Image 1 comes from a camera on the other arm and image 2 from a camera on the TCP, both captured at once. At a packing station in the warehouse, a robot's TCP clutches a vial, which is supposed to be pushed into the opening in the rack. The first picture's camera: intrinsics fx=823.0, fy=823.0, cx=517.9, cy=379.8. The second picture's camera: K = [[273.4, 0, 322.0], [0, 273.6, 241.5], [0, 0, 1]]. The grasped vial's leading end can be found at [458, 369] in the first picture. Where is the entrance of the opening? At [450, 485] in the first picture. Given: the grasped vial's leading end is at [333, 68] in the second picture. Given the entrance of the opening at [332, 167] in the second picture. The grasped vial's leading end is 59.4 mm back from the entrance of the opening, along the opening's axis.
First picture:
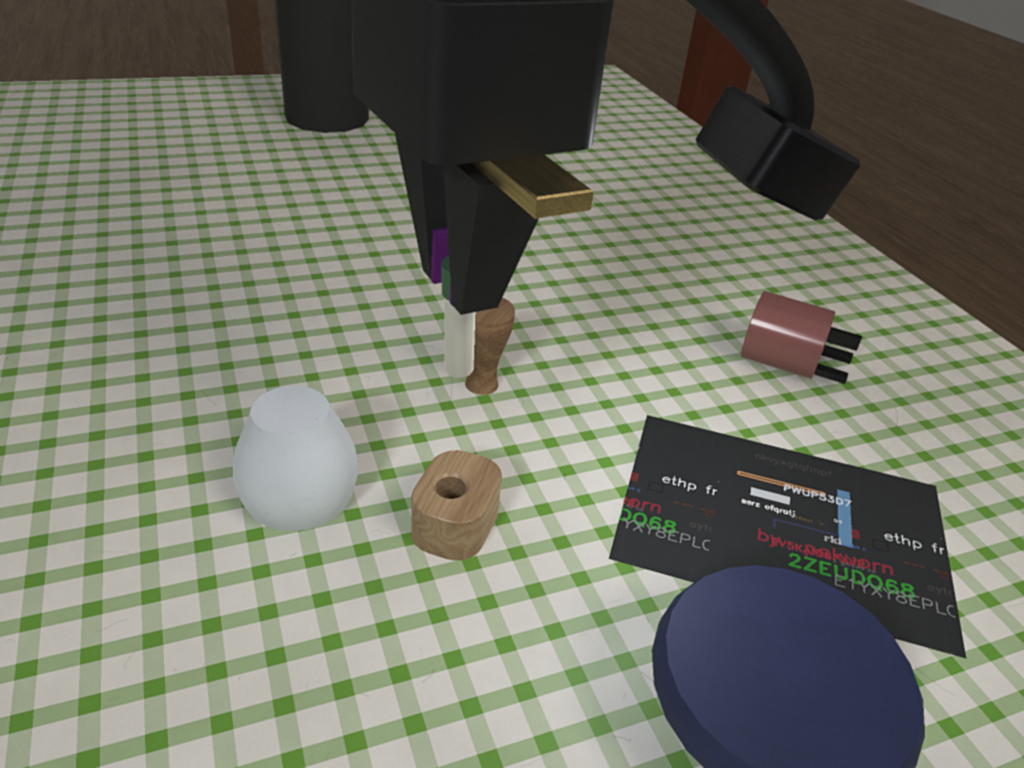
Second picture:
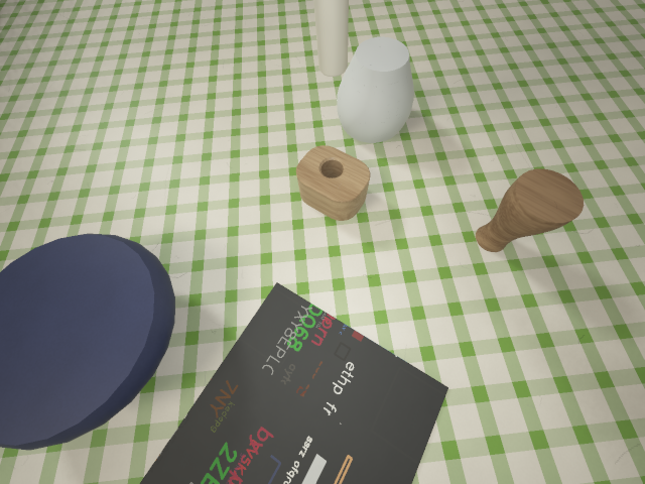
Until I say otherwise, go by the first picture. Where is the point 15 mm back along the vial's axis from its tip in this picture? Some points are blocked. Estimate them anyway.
[459, 337]

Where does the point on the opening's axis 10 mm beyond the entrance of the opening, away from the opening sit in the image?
[451, 467]

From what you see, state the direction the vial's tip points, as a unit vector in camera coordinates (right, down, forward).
[-0.06, 0.77, 0.64]

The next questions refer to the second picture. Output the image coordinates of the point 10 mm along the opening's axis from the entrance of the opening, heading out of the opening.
[332, 155]

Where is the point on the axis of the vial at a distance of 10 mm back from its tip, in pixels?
[332, 39]

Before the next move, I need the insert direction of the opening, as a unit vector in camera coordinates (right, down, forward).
[0.03, 0.39, 0.92]

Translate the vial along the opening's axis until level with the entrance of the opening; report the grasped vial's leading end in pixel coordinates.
[332, 168]

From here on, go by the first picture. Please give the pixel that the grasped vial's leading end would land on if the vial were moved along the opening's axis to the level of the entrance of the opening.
[452, 485]

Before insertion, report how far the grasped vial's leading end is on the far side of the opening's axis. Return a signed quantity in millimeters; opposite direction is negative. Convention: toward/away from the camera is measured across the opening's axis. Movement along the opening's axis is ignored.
0

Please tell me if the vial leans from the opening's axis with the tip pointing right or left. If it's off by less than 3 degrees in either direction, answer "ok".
ok

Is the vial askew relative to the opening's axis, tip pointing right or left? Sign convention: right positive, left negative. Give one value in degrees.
1

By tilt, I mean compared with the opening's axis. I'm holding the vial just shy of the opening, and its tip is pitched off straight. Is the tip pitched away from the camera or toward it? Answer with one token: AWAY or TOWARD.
AWAY

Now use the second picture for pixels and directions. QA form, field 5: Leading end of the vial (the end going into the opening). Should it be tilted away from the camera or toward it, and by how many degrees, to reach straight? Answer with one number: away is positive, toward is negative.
2°
